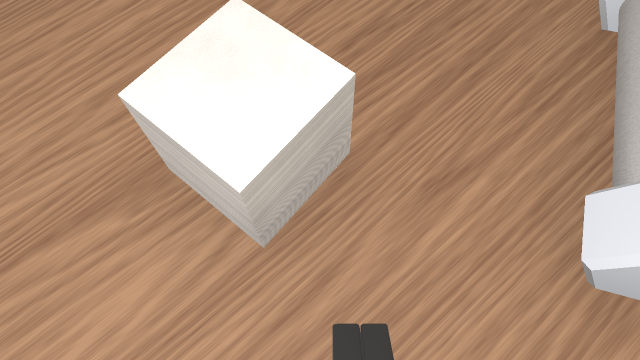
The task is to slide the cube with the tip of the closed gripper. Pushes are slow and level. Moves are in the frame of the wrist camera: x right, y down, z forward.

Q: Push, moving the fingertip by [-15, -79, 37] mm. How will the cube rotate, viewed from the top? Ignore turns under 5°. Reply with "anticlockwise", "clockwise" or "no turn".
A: anticlockwise
